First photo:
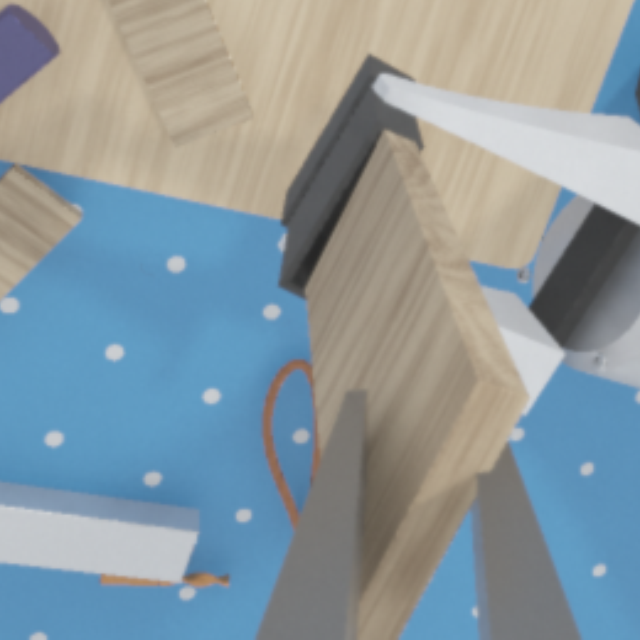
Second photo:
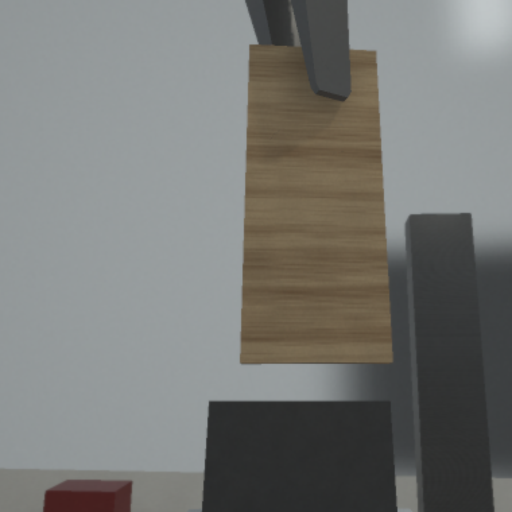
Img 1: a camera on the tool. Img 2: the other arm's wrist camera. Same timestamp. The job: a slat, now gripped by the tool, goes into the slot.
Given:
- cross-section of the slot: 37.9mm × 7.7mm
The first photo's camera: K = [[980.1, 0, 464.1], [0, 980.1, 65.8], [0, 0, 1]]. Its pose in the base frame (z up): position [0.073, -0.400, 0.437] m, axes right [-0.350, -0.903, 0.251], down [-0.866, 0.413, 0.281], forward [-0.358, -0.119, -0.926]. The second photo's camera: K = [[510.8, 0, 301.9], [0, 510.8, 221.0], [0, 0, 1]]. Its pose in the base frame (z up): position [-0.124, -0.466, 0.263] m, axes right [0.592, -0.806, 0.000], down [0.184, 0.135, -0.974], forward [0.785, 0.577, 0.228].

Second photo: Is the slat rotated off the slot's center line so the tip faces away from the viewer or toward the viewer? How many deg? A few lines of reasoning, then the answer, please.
Tip at (315, 363)
50 mm back along its center line: (313, 175)
If it were straight, that would be at (313, 182)
The difference has a component of 8.2 px toward the viewer
At about 1.64 px/mm, that's 8.2 / 1.64 = 5.0 mm
Its tail end leans asin(5.0 / 50) = 6° that way, so its tip points away from the viewer
Answer: 6 deg away
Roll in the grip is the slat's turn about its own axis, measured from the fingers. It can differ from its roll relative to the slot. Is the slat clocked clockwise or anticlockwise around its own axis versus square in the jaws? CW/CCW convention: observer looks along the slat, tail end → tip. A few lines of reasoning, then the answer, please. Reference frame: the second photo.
Across its tip, its midline runs from (240, 363) to (389, 363)
Square in the fingers, that would run from (247, 363) to (374, 364)
So it's rolled about 26° clockwise
Answer: clockwise
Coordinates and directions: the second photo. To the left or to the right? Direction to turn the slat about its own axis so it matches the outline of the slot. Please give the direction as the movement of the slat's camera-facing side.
left
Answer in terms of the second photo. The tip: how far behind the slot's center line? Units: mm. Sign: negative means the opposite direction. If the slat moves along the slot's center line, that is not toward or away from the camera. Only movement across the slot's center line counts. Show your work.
The second photo: tip at (315, 363), slot at (299, 402)
The first photo: tip at (359, 216), slot at (350, 217)
Let g be the gap along the axis, d the offset away from the second photo's camera, and s the offset to the right in the second photo
s ≈ 4.0 mm
In the second photo it looks 9.0 mm out along the axis: 1.0 g - 0.05 d = 9.0
In the first photo it looks 1.9 mm across the axis (right is positive): -0.86 d + 0.51 s = 1.9
Solving: g = 9.0 mm, d = 0.2 mm
Answer: 0.2
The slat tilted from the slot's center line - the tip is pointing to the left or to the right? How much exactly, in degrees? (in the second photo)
0 deg
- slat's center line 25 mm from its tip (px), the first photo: (373, 272)
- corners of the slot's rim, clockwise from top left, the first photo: (380, 133), (412, 150), (321, 299), (289, 283)
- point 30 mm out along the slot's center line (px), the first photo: (350, 276)
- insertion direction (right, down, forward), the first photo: [-0.11, -0.21, 0.97]
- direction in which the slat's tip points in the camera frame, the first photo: [-0.20, -0.26, 0.95]
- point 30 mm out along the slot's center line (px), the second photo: (299, 281)
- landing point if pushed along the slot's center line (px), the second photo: (316, 402)
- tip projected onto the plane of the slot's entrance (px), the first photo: (359, 201)
